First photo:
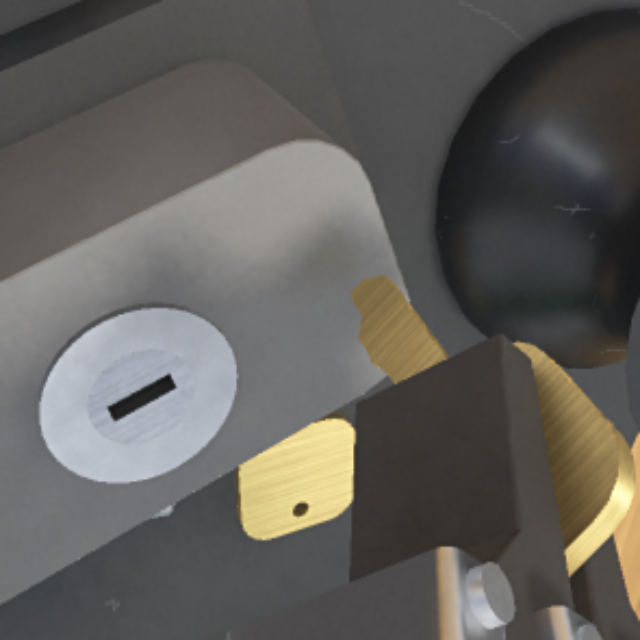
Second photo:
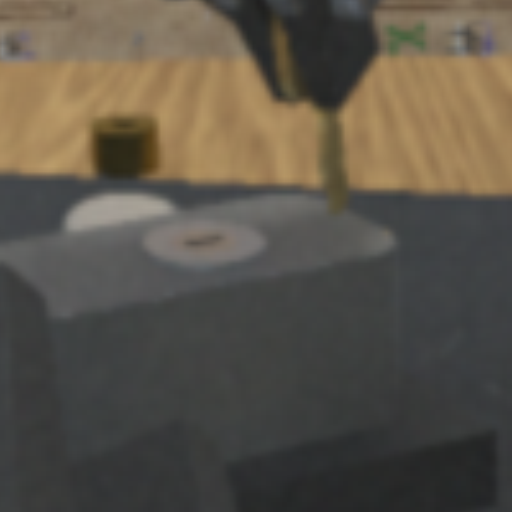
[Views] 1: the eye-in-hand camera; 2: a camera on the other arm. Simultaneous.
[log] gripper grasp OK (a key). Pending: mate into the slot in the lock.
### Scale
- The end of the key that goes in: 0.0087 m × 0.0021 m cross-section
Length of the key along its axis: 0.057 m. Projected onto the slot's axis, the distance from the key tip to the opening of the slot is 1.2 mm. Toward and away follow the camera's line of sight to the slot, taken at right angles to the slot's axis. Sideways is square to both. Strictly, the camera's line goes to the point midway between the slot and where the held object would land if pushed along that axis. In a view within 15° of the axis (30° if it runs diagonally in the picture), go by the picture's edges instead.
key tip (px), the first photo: (360, 290)
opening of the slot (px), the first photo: (142, 397)
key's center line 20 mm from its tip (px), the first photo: (412, 365)
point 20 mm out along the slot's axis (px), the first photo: (182, 486)
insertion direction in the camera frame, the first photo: [-0.43, -0.33, 0.84]
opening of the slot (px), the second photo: (203, 241)
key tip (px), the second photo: (336, 213)
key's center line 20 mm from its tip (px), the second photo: (327, 131)
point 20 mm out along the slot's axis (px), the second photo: (200, 157)
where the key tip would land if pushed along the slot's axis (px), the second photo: (336, 218)
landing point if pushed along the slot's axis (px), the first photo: (357, 286)

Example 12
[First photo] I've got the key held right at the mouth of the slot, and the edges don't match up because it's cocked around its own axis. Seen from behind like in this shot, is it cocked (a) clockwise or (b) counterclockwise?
b

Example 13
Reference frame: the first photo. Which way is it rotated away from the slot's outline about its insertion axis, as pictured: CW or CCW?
CCW

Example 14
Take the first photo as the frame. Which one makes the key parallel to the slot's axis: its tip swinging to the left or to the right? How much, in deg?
left, 5°

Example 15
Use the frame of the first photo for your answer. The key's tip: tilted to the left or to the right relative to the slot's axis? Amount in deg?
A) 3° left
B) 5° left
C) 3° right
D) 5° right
D

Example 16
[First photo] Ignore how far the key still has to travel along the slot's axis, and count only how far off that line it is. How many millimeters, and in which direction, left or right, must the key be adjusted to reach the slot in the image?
33.2 mm, left

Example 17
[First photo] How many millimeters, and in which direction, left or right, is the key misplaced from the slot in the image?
33.2 mm, right

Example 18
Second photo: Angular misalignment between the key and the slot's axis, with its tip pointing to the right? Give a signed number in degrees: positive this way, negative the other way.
5

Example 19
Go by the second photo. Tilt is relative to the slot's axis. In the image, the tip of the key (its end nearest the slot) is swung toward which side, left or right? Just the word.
right
